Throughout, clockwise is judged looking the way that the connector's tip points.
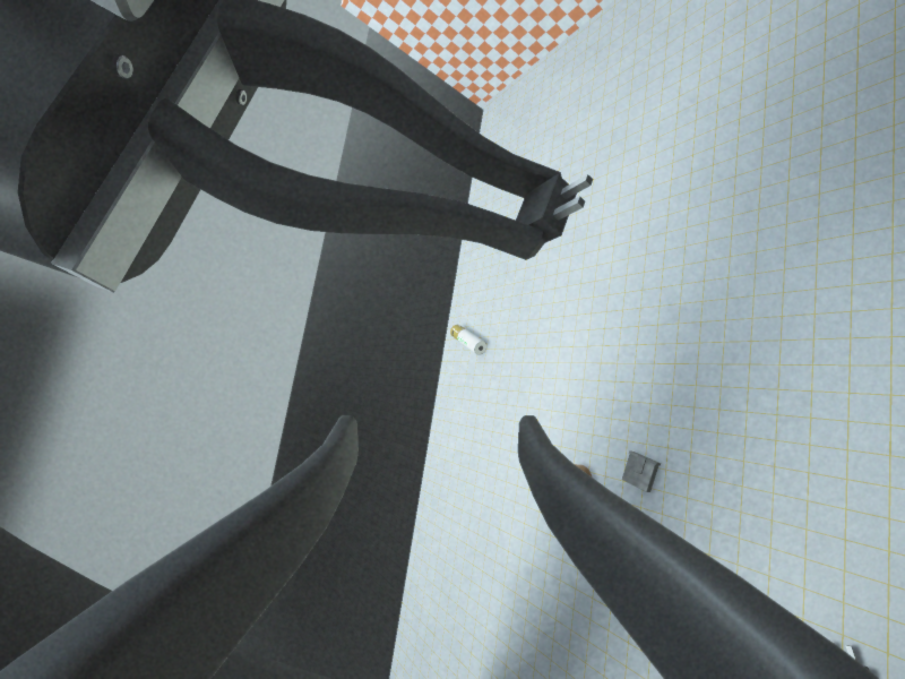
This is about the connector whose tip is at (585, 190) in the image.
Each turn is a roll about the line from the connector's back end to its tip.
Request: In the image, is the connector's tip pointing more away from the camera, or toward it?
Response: Toward
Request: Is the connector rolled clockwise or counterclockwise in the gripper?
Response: Counterclockwise
